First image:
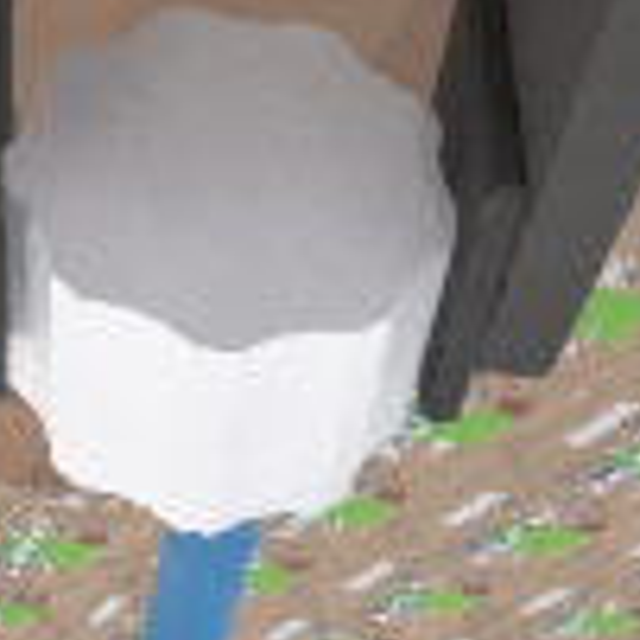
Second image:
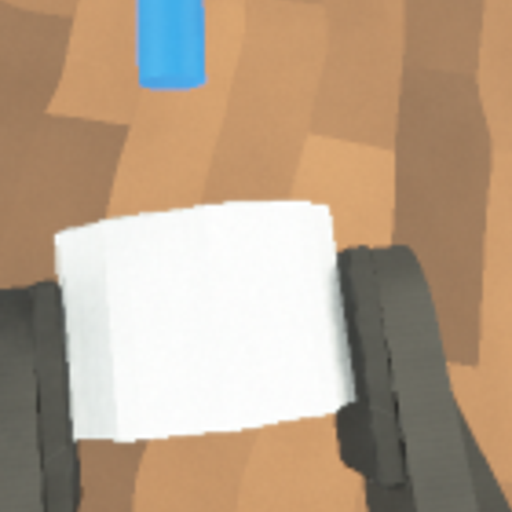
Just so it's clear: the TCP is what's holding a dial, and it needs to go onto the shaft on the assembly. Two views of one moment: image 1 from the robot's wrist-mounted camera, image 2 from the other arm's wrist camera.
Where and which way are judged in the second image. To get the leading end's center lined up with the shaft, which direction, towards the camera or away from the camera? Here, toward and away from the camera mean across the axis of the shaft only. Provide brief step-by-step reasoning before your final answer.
The second image: leading end at (192, 221), shaft at (172, 82)
The first image: leading end at (211, 367), shaft at (211, 534)
Let g be the gap along the axis, d the offset away from the second image's camera, and s the offset to the right in the second image
s ≈ 1.5 mm
In the second image it looks 11.9 mm out along the axis: 0.98 g + 0.22 d = 11.9
In the first image it looks 9.3 mm out along the axis: 0.57 g + 0.78 d - 0.24 s = 9.3
Solving: g = 11.2 mm, d = 4.2 mm
So: Towards

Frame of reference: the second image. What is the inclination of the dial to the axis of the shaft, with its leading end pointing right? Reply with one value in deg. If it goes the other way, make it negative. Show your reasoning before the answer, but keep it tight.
Leading end at (192, 221)
10 mm back along its center line: (204, 342)
If it were straight, that would be at (194, 343)
The difference has a component of 9.8 px right
At about 11.98 px/mm, that's 9.8 / 11.98 = 0.8 mm
Its back end leans asin(0.8 / 10) = 5° that way, so its leading end points left
So: -5

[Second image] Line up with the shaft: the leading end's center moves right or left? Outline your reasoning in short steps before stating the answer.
Leading end at (192, 221), shaft at (172, 82)
Gap along the axis ≈ 11.3 mm
Pushed straight on, it lands at (189, 92)
Its miss has a component of 17.3 px right
Scale that way ≈ 11.41 px/mm
Offset = 17.3 / 11.41 = 1.5 mm
So: Left

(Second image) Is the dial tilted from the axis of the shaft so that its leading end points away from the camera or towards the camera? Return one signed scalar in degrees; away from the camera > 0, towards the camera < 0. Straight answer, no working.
0

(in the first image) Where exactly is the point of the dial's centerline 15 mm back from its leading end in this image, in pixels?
(233, 181)

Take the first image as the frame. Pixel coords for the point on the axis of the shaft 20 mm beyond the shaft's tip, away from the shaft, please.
(269, 327)

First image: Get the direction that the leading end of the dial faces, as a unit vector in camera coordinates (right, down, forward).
[-0.12, 0.47, 0.87]

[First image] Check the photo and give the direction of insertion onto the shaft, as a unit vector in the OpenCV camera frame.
[-0.20, 0.47, 0.86]

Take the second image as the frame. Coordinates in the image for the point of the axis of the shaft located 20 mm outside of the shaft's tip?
(176, 327)

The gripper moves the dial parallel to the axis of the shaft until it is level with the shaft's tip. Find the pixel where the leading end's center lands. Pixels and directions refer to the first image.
(184, 479)
